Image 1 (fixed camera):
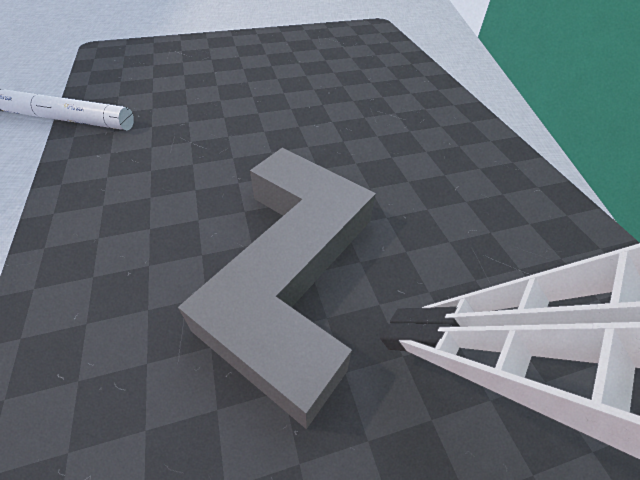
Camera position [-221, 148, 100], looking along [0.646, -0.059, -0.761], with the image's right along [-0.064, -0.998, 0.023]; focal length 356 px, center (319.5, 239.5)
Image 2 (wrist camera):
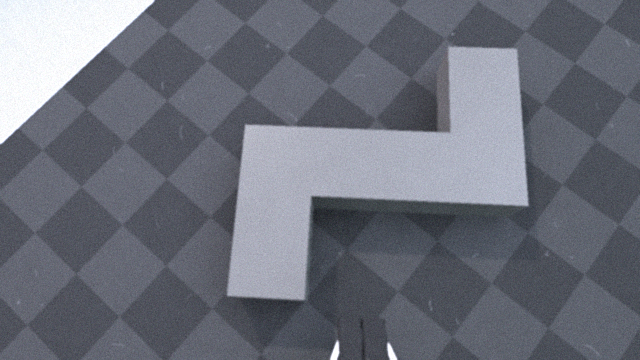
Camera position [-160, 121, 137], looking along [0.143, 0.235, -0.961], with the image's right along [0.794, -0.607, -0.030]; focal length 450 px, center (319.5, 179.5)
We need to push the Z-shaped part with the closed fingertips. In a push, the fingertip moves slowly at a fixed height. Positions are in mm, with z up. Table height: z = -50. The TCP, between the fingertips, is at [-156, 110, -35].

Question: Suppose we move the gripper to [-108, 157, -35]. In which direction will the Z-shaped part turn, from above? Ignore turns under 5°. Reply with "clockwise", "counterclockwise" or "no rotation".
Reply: no rotation
